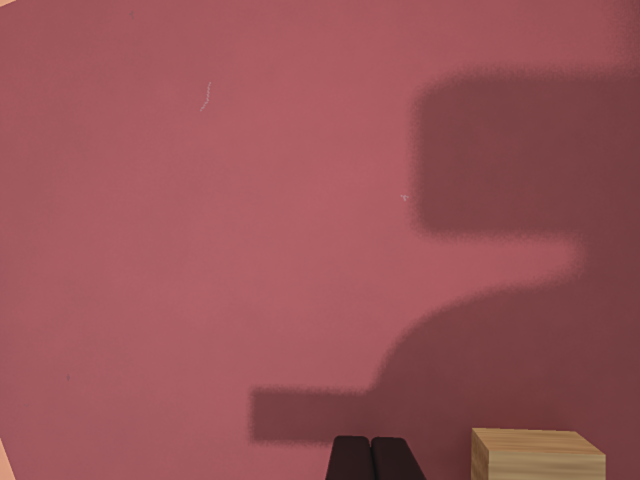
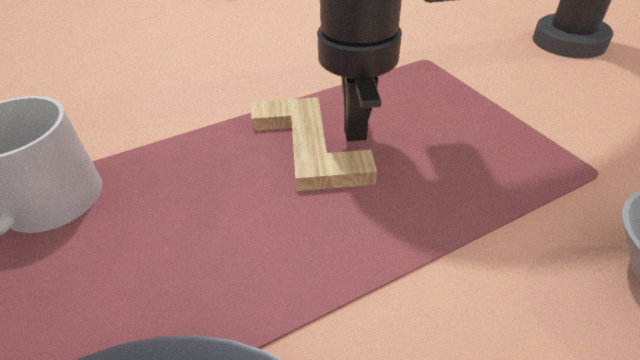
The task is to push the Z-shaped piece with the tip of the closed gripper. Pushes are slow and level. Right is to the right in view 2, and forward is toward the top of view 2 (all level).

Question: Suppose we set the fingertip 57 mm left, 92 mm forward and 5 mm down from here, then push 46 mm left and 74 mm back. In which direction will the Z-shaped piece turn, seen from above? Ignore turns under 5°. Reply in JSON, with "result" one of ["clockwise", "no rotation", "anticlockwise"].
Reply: {"result": "anticlockwise"}
